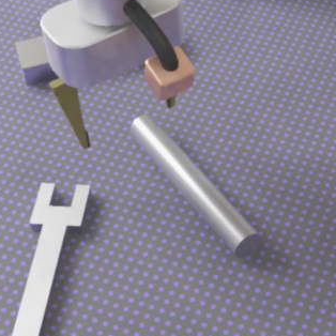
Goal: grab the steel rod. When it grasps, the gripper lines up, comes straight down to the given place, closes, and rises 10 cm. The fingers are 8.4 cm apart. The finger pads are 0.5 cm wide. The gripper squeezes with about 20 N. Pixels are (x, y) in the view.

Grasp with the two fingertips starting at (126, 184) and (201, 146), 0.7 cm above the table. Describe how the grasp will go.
It swings in the fingers, since they grip too far from its center of mass.
